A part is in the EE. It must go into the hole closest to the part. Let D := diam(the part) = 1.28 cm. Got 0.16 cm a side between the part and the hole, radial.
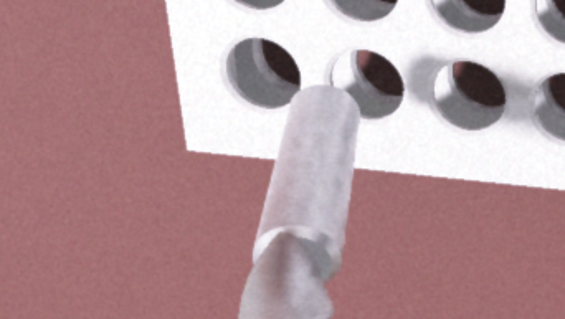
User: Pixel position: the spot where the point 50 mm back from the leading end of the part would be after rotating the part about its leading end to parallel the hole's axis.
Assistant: (195, 216)

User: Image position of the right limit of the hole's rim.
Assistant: (402, 86)

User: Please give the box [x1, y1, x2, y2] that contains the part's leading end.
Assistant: [296, 87, 353, 133]

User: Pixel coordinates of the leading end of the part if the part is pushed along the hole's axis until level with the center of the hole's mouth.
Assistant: (366, 77)

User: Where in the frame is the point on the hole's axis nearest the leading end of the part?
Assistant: (324, 120)

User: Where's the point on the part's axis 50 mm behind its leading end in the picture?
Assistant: (297, 260)

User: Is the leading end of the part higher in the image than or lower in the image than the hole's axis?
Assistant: Higher

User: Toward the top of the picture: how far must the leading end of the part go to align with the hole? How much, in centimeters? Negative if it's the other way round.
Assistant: -0.21

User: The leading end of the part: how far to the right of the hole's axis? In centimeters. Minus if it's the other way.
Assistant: 0.06

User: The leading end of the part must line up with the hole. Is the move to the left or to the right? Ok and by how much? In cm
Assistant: Left, 0.06 cm

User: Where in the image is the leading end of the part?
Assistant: (325, 110)

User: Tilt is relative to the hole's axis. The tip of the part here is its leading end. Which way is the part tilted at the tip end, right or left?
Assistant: Left

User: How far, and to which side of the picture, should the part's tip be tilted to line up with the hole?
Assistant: 15° to the right

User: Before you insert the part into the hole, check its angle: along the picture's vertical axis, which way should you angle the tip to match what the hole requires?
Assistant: Down

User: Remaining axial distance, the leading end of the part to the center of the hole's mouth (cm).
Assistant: 2.24 cm

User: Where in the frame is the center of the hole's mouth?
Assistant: (365, 86)

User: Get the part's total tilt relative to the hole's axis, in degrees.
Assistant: 18 degrees
